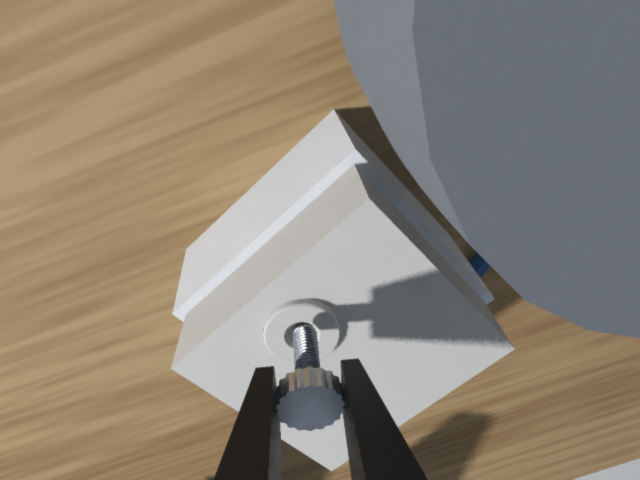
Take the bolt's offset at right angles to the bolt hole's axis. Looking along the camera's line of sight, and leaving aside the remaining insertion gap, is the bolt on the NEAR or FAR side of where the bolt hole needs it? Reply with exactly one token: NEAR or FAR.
NEAR
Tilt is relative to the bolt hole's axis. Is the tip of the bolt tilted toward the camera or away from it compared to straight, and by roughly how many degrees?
Toward the camera, 4°
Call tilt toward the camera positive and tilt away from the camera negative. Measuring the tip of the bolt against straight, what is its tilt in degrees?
+4°
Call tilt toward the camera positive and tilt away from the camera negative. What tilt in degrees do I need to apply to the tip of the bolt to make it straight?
-4°
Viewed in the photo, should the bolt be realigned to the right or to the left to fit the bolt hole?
Left
